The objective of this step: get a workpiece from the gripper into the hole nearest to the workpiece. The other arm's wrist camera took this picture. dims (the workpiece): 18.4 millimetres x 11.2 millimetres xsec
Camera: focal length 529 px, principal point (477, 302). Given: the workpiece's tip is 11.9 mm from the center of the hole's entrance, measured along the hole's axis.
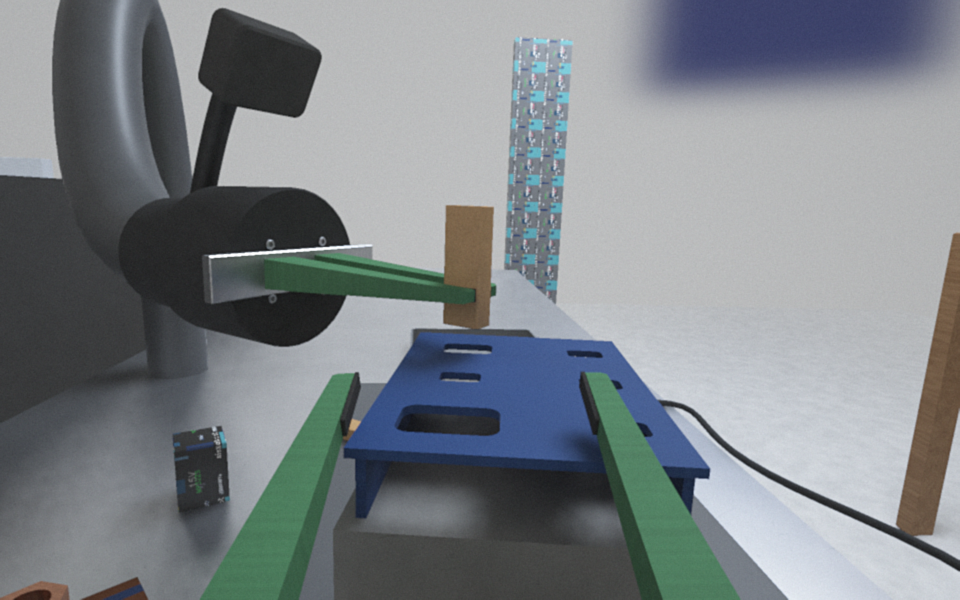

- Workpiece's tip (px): (466, 324)
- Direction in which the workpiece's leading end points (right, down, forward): [-0.03, 0.98, 0.18]
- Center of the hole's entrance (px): (467, 348)
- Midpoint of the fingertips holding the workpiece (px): (483, 293)
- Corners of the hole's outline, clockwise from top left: (445, 343), (492, 345), (491, 354), (441, 351)
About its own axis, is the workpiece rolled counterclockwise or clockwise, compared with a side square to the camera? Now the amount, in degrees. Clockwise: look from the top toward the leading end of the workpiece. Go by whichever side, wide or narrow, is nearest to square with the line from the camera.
32° clockwise
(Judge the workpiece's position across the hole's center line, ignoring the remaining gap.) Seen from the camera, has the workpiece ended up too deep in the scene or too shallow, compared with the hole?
Too shallow
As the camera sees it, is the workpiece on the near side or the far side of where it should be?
the near side
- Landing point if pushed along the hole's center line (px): (465, 350)
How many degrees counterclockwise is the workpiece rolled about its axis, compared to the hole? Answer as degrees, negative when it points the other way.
-28
